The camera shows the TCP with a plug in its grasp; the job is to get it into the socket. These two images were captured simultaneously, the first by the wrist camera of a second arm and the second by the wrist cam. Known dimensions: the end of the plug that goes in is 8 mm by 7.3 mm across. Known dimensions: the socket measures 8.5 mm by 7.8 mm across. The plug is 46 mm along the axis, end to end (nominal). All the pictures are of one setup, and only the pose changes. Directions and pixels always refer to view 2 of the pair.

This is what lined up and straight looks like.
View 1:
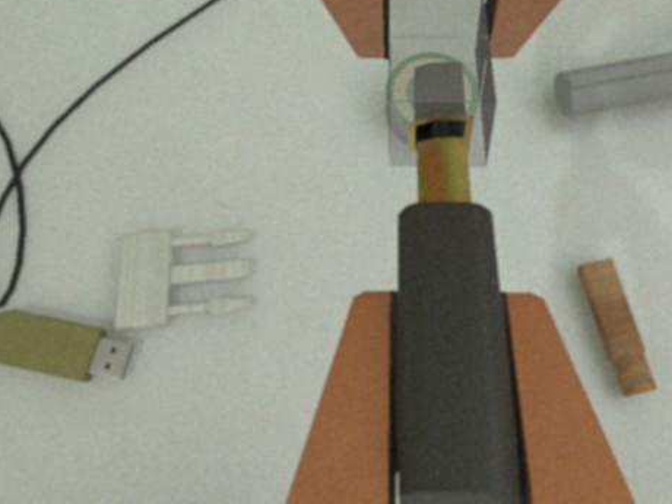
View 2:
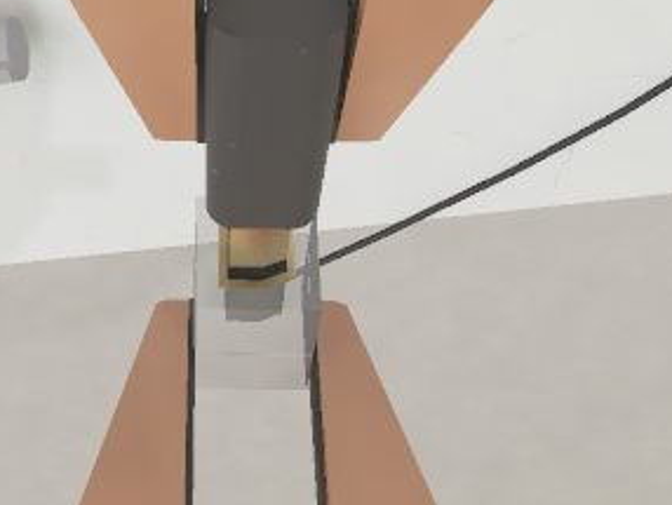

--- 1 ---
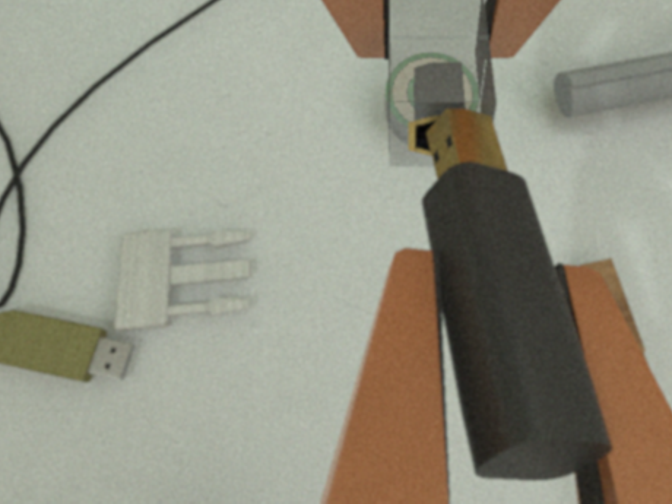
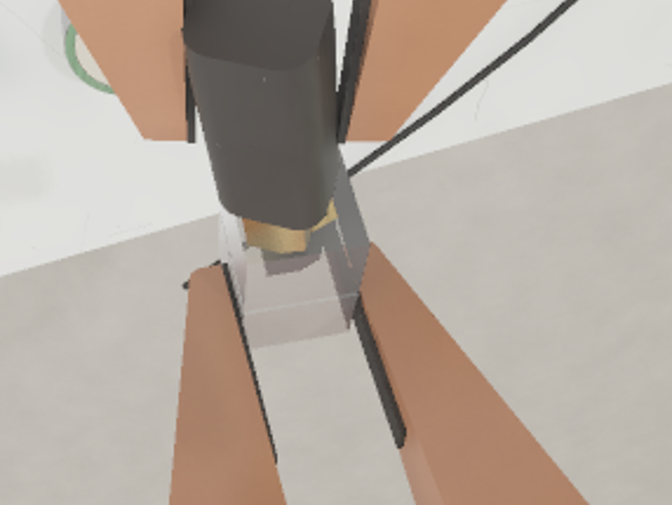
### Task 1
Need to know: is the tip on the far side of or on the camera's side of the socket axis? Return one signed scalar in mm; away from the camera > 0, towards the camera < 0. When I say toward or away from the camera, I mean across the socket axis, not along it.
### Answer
-4.5
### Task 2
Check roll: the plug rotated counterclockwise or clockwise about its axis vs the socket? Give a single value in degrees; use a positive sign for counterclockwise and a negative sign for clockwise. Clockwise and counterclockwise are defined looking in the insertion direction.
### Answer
-29
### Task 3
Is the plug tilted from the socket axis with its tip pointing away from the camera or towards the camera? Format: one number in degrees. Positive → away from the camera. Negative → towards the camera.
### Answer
6
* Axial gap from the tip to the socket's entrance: 0.9 mm

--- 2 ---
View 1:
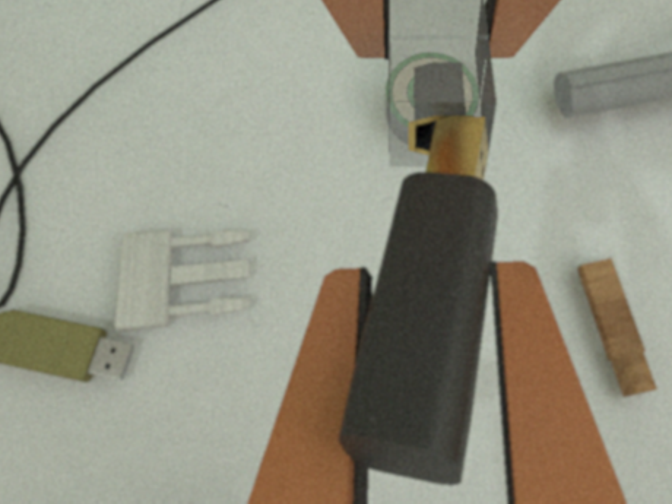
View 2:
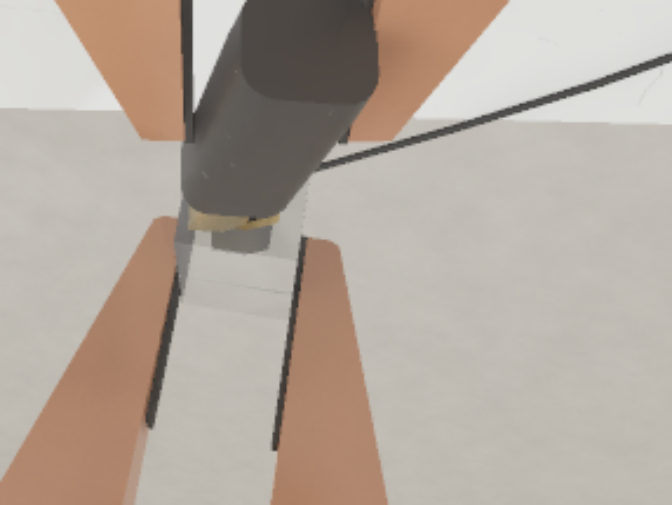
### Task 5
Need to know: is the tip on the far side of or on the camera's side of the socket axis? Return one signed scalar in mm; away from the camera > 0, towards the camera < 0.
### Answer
-1.9
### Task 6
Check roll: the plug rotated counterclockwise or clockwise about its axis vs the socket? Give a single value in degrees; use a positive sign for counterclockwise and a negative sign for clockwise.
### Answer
9
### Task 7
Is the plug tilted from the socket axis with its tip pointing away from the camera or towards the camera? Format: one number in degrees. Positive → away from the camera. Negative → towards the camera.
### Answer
5
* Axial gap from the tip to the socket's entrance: 1.0 mm

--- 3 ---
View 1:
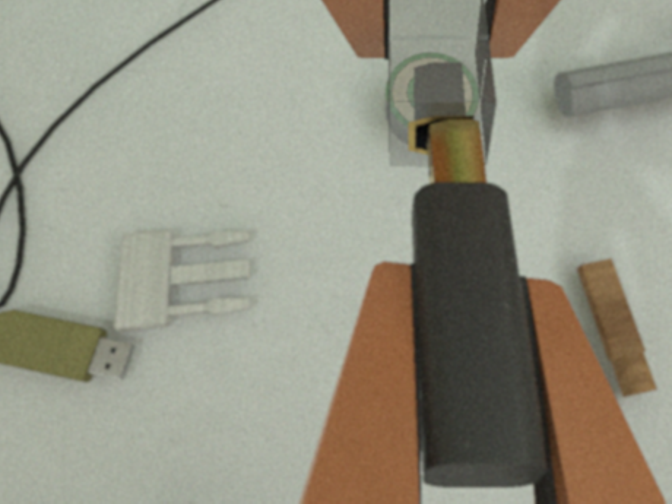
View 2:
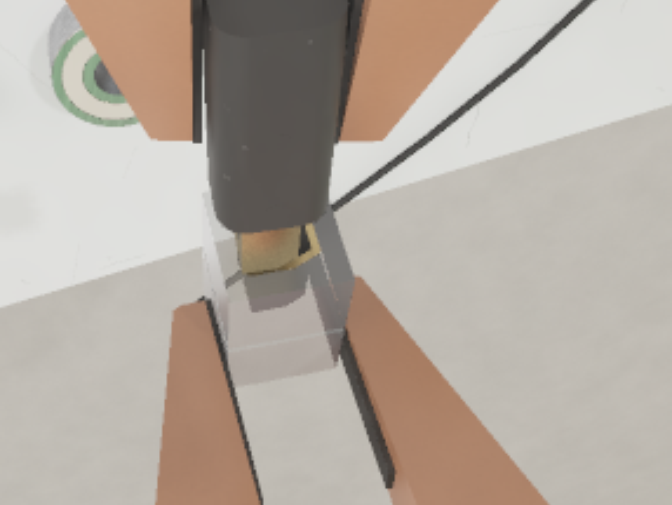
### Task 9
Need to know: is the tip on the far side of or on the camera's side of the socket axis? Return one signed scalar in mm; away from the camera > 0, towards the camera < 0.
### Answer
-1.8
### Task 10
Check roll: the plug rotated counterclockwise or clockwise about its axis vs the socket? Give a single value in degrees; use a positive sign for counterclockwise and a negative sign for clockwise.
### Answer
-3
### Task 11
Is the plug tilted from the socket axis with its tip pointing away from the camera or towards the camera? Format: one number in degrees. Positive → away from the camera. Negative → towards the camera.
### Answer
0
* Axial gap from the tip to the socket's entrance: 0.6 mm
